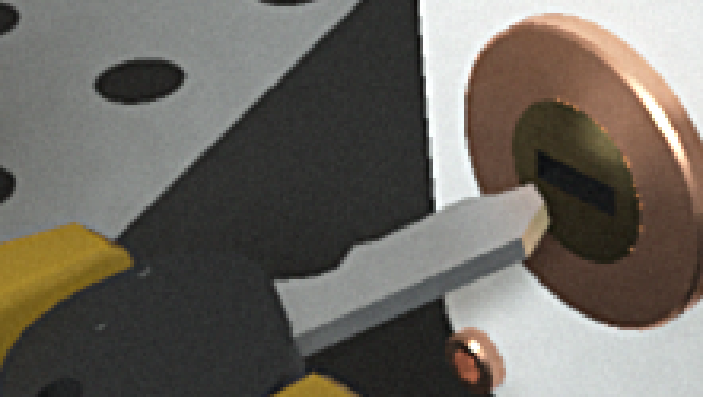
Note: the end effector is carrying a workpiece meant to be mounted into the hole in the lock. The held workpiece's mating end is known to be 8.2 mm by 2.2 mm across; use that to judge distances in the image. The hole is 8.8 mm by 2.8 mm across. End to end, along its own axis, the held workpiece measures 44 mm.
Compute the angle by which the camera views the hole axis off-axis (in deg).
54
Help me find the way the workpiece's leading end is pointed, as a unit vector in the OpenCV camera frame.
[0.91, -0.40, 0.11]
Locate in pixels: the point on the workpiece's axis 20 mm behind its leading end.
(306, 306)
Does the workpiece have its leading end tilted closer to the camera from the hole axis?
yes
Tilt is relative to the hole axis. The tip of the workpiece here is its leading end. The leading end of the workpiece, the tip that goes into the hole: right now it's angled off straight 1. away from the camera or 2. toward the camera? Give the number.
2
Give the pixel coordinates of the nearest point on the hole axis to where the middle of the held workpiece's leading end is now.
(541, 202)
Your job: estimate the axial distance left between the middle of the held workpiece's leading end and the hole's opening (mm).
3.8
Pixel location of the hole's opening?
(575, 182)
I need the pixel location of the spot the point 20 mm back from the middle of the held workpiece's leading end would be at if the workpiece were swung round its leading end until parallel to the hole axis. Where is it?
(347, 315)
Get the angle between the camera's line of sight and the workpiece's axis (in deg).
83
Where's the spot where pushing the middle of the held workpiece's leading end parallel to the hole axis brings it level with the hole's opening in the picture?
(575, 183)
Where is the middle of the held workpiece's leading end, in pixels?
(541, 203)
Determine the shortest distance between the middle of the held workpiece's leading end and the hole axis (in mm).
0.1
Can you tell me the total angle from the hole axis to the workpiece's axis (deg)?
29
